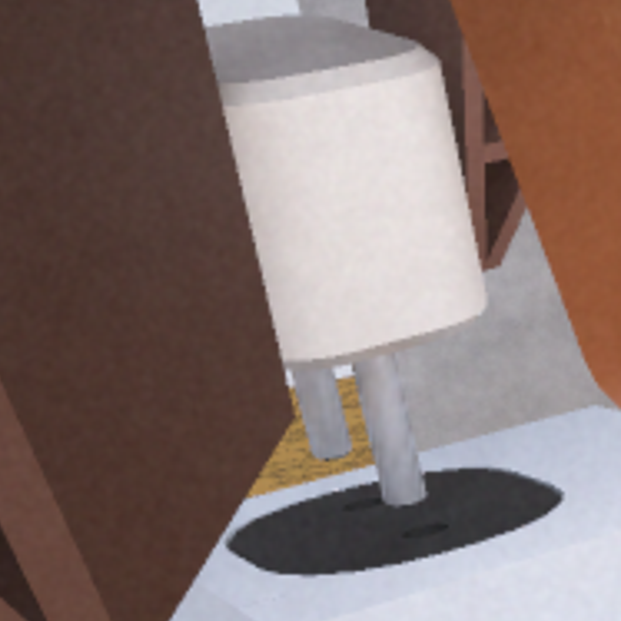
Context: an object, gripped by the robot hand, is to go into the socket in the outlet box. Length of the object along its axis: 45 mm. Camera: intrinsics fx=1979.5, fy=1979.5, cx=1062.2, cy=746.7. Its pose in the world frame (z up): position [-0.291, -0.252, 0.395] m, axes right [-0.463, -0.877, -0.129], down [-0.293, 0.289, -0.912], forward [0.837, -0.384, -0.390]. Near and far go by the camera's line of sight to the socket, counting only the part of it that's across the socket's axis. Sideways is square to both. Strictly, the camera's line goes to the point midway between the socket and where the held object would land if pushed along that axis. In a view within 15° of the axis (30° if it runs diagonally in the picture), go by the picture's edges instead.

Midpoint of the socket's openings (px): (393, 517)
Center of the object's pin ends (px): (368, 477)
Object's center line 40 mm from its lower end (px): (277, 103)
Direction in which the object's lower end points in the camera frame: [0.05, 0.86, 0.51]
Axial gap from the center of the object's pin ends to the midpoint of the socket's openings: 3.5 mm
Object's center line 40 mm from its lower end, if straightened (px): (263, 97)
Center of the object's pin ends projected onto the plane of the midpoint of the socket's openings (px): (377, 507)
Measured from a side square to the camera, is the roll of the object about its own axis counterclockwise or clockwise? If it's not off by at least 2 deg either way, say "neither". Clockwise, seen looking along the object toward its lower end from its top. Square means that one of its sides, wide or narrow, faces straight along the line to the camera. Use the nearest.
Counterclockwise
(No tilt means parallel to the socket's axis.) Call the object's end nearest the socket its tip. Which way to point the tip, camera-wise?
Toward the camera.
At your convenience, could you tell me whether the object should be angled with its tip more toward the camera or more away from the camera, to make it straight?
Toward
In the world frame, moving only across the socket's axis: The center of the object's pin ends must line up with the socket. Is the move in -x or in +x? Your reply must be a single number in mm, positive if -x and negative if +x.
+6.0
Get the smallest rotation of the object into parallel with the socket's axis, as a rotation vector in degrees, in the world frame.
[-1, 9, 0]
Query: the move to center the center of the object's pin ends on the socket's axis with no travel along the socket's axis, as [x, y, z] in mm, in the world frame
[-6.0, -0.7, 0.0]
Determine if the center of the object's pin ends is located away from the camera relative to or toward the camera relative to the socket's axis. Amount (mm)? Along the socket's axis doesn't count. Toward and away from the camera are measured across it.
Away, 5.9 mm
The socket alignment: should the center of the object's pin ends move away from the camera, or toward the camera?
Toward
